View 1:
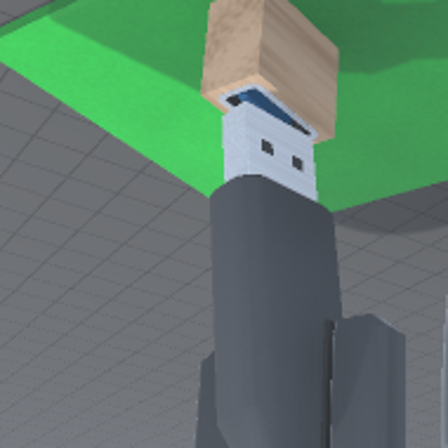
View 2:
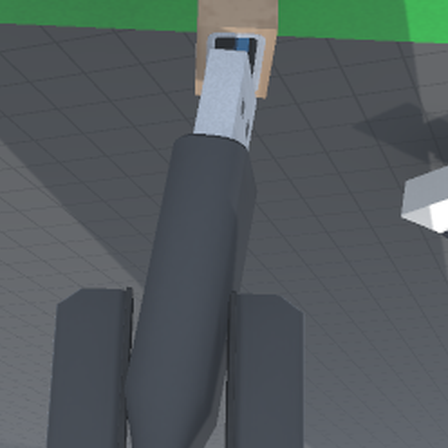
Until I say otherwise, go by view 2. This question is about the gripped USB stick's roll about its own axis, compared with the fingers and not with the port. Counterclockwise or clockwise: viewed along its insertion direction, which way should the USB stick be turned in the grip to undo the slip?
It should be turned clockwise in the grip.

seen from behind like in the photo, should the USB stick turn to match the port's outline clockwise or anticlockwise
clockwise

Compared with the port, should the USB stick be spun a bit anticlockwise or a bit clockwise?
clockwise

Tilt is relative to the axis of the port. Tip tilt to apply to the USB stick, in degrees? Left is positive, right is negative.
+8°

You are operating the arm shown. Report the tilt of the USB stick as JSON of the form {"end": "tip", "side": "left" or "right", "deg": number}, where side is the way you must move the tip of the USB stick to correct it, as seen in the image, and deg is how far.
{"end": "tip", "side": "left", "deg": 8}
